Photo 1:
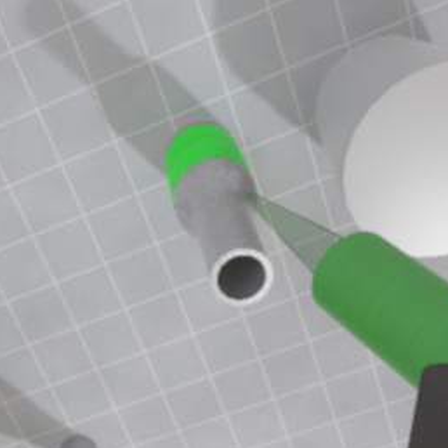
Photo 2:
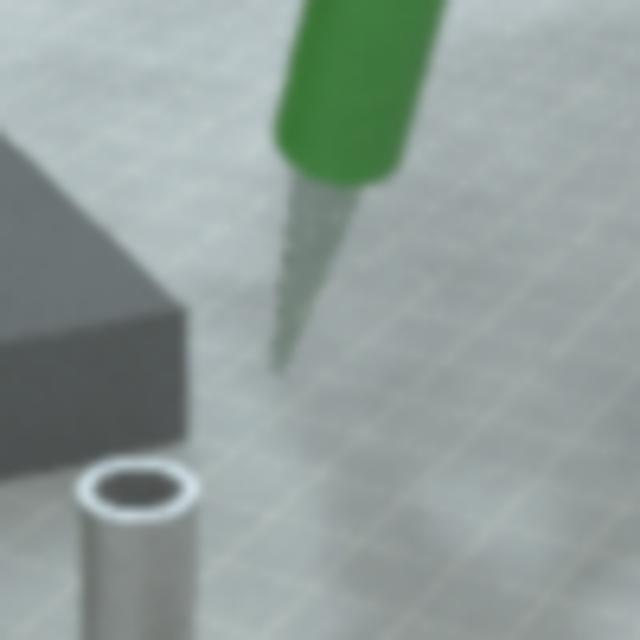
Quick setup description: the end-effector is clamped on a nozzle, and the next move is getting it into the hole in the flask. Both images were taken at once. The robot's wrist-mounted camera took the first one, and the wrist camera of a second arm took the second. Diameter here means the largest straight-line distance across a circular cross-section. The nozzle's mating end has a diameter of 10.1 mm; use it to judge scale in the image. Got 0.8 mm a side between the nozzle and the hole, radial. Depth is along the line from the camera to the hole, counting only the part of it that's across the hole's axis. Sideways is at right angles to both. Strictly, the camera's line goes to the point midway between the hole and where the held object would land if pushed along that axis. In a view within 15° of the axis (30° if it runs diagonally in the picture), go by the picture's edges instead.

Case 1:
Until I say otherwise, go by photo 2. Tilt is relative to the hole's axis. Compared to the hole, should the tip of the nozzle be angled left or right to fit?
Right.
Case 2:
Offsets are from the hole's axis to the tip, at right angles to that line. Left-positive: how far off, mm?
-17.4 mm
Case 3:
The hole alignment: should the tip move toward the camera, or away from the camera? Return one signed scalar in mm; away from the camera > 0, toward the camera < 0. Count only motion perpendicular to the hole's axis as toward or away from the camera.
-15.3
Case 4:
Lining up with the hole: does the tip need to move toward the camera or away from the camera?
toward
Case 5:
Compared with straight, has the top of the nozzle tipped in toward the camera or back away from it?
It has tipped 19 degrees in toward the camera.
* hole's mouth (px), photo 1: [241, 277]
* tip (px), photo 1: [249, 195]
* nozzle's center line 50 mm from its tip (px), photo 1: [390, 303]
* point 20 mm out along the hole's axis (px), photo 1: [254, 316]
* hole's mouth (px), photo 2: [138, 488]
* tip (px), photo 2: [277, 368]
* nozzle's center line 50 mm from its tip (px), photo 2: [358, 65]
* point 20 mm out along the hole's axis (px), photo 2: [138, 339]
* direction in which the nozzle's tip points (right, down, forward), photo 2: [-0.19, 0.82, 0.54]
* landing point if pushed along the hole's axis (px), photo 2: [276, 430]
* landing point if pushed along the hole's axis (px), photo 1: [243, 182]
